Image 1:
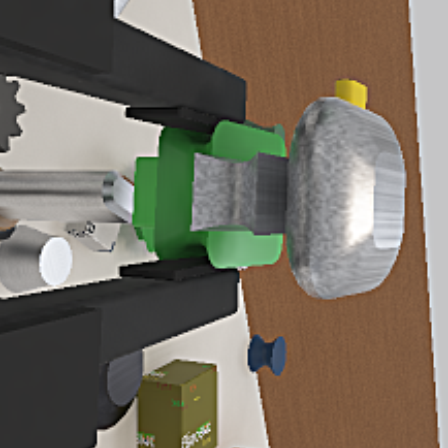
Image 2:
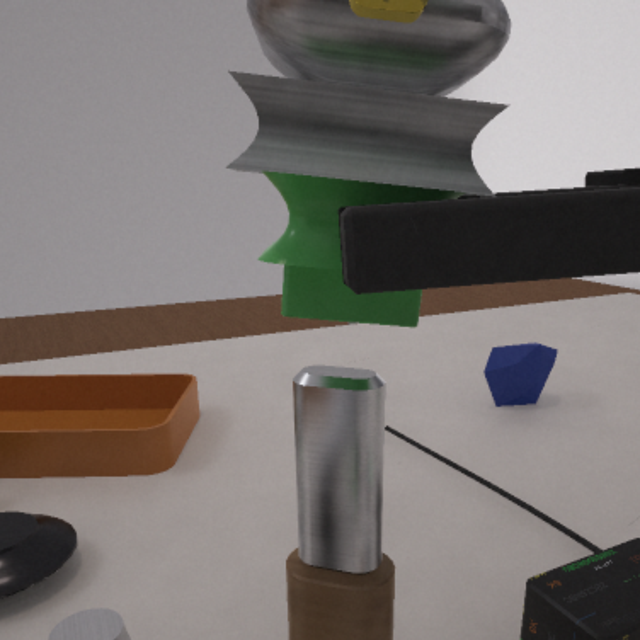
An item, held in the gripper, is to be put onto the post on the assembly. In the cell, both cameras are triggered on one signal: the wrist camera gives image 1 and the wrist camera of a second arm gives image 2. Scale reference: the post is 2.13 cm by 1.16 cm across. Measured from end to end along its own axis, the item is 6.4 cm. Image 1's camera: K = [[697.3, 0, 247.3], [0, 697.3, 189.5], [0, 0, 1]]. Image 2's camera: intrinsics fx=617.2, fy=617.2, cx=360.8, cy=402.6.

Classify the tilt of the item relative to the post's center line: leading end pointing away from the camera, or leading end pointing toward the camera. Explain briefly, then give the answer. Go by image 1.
Leading end at x=165, y=194
50 mm back along its center line: x=335, y=199
If it were straight, that would be at x=341, y=196
The difference has a component of 5.9 px toward the camera
At about 1.24 px/mm, that's 5.9 / 1.24 = 4.8 mm
Its rear end leans asin(4.8 / 50) = 6° that way, so its leading end points away from the camera
=> Away
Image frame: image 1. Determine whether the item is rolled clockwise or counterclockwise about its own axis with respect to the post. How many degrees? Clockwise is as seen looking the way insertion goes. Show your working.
Across its leading end, its midline runs from x=164, y=227 to x=167, y=160
Matched to the post, that would run from x=157, y=225 to x=173, y=163
So it's rolled about 20° counterclockwise
=> Counterclockwise, 20°
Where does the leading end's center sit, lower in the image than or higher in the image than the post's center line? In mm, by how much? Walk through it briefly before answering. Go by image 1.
Leading end at x=165, y=194, post at x=129, y=197
Gap along the axis ≈ 13.3 mm
Pushed straight on, it lands at x=125, y=193
Its miss has a component of 3.7 px up in the image
Scale that way ≈ 3.53 px/mm
Offset = 3.7 / 3.53 = 1.0 mm
=> Higher, 1.0 mm
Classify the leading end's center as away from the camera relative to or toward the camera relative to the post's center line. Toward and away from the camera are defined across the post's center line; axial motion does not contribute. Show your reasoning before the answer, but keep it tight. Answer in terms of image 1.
Image 1: leading end at x=165, y=194, post at x=129, y=197
Image 2: leading end at x=348, y=314, post at x=338, y=371
Let g be the gap along the axis, d the offset away from image 1's camera, and s the offset downward in image 1
s ≈ -1.0 mm
In image 1 it looks 9.8 mm out along the axis: 0.83 g + 0.56 d = 9.8
In image 2 it looks 2.2 mm across the axis (right is positive): -1.0 d - 0.07 s = 2.2
Solving: g = 13.2 mm, d = -2.1 mm
=> Toward
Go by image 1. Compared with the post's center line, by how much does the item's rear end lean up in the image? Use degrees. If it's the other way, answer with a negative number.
-1
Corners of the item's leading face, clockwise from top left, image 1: x=134, y=156, x=196, y=165, x=193, y=227, x=131, y=227
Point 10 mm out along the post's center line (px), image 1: x=159, y=197
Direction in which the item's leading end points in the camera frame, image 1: [-0.87, -0.02, 0.50]
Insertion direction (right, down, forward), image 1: [-0.91, -0.01, 0.42]
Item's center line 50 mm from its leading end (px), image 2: x=372, y=54
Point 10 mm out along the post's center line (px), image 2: x=338, y=328
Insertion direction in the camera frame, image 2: [0.00, 0.94, 0.34]
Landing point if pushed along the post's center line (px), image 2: x=348, y=372
